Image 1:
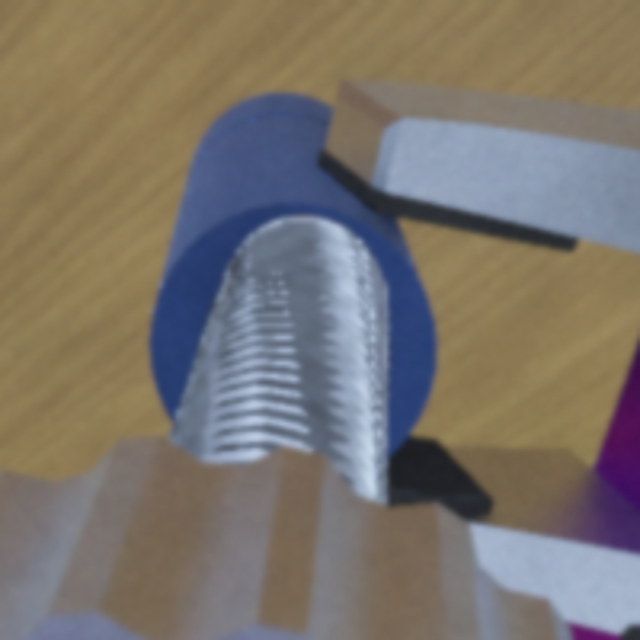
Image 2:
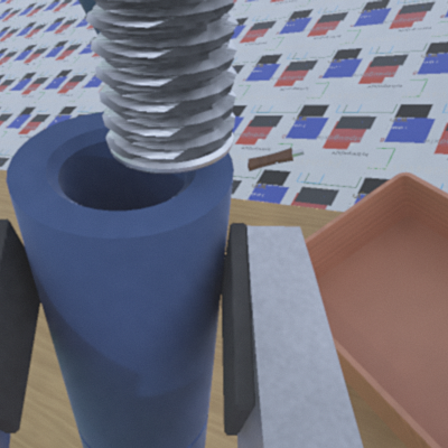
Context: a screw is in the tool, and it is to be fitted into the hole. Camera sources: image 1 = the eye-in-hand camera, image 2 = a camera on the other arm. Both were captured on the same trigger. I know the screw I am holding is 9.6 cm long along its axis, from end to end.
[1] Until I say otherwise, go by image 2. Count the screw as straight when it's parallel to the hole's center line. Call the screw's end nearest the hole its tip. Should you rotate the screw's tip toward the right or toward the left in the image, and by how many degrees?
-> Toward the left, 3.5°
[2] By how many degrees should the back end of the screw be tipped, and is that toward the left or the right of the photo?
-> 3.5°, toward the right.
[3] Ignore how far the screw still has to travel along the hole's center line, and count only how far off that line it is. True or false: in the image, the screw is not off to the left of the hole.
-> True
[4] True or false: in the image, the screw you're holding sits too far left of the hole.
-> False
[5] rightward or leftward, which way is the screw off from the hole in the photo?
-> rightward
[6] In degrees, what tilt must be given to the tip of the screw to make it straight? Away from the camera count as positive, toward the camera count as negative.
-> +3.9°
